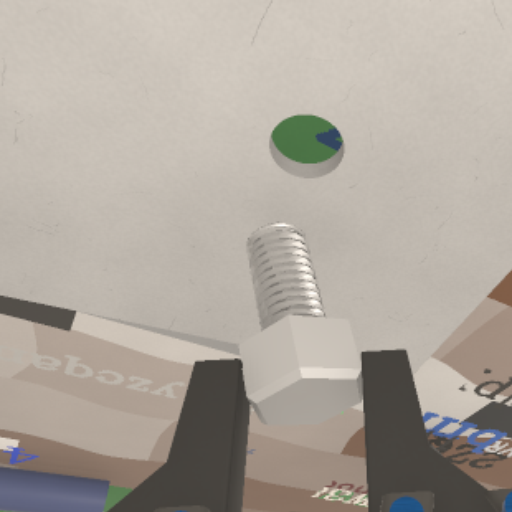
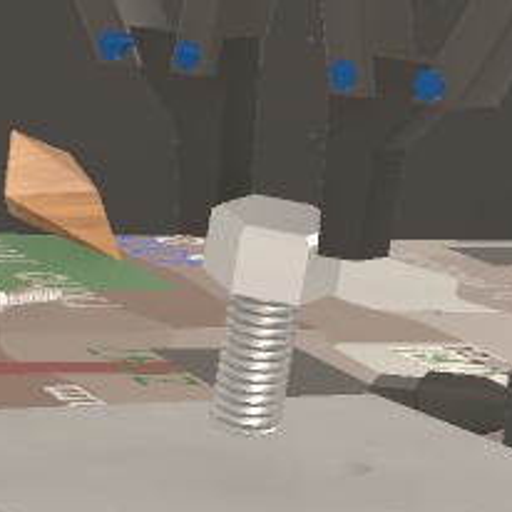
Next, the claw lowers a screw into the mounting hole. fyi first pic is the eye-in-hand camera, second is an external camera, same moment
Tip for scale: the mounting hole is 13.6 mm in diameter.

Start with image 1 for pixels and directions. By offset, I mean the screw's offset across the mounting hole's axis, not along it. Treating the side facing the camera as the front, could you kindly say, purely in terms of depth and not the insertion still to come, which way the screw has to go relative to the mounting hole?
Toward the front

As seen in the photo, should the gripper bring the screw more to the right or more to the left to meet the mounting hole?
It should bring it more to the right.

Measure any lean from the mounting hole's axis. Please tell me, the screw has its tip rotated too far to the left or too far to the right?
Too far to the left.

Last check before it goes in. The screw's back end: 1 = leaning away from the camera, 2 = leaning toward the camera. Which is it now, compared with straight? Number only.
1

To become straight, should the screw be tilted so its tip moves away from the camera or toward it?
It should be tilted so its tip moves away from the camera.

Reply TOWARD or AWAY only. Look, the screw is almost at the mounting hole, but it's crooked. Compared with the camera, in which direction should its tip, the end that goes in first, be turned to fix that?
AWAY
